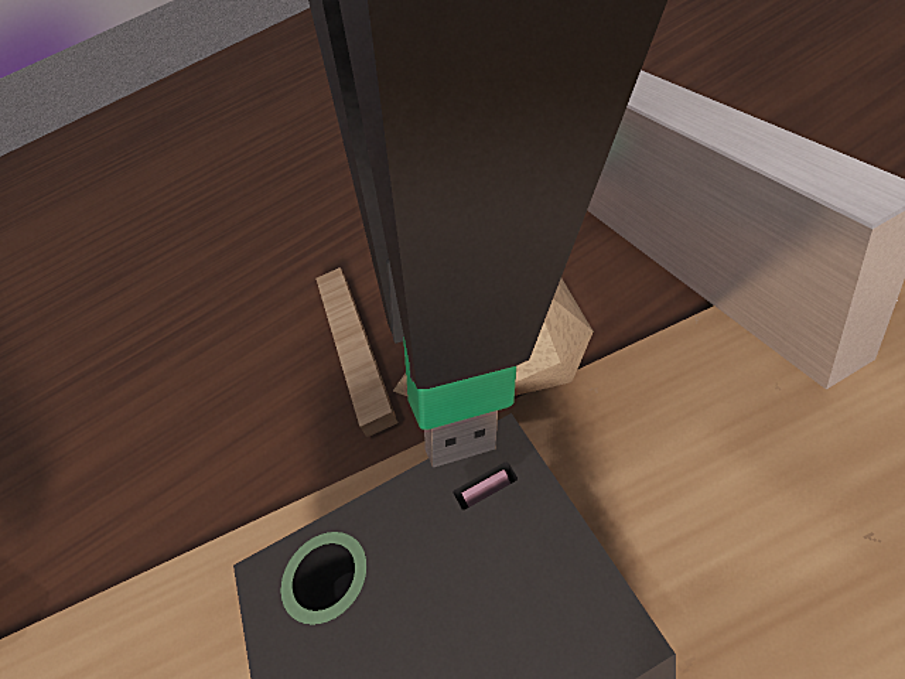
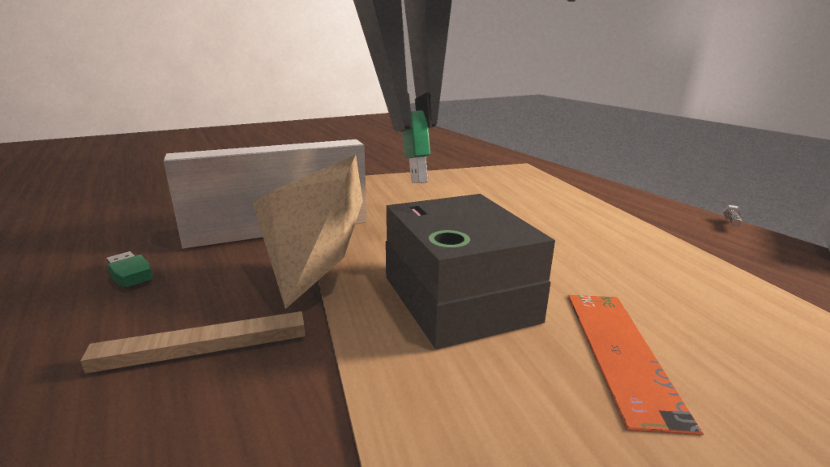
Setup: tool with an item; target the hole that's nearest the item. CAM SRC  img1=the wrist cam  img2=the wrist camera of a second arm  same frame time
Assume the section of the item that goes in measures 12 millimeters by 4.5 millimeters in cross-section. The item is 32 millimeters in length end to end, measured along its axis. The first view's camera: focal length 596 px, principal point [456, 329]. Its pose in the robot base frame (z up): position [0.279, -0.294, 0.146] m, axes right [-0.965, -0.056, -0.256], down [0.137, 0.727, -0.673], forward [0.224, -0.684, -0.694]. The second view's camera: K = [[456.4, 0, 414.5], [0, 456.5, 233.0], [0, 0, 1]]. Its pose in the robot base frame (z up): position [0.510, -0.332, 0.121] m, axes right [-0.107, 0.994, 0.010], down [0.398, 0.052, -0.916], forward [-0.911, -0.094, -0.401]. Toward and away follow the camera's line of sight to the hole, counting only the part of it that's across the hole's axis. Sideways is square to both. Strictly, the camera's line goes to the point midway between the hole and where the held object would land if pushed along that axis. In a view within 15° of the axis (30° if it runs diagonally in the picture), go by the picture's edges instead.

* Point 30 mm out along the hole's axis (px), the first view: [444, 394]
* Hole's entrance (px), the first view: [485, 485]
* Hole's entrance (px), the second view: [418, 210]
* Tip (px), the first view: [460, 449]
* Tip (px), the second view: [419, 182]
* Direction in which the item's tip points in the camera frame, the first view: [0.00, 0.78, 0.63]
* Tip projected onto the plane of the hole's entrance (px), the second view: [419, 211]

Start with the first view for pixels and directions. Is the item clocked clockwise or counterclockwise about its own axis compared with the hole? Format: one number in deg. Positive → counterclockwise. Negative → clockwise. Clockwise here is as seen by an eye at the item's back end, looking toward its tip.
-3.0

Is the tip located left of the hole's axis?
Yes

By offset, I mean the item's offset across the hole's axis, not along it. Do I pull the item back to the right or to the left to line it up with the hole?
right
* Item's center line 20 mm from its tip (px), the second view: [415, 139]

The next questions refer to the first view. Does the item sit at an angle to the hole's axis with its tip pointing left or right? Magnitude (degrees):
16.2° left
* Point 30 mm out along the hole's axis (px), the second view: [419, 149]
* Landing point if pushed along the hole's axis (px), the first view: [478, 488]
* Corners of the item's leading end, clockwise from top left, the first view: [424, 449], [486, 431], [496, 449], [432, 468]
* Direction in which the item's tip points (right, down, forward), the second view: [0.10, 0.98, 0.15]
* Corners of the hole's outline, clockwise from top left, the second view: [408, 206], [418, 205], [427, 214], [418, 215]

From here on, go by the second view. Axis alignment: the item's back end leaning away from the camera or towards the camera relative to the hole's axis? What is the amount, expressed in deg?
15.1° away

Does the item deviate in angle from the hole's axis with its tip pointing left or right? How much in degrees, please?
6.2° right

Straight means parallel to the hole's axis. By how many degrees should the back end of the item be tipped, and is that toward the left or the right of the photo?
6.2°, toward the right.
